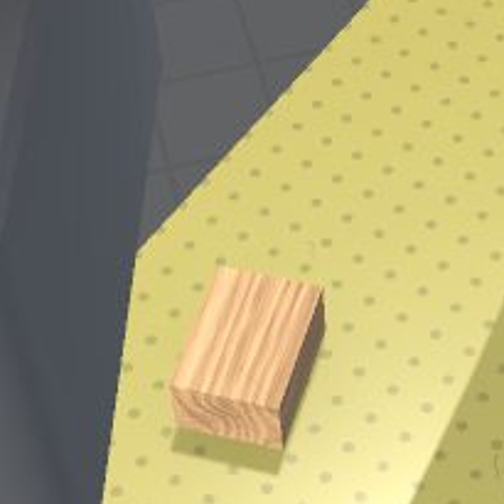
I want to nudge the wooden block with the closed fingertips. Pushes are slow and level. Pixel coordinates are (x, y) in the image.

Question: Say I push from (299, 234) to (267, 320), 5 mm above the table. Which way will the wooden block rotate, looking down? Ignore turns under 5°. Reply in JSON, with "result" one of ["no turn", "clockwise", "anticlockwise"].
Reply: {"result": "no turn"}
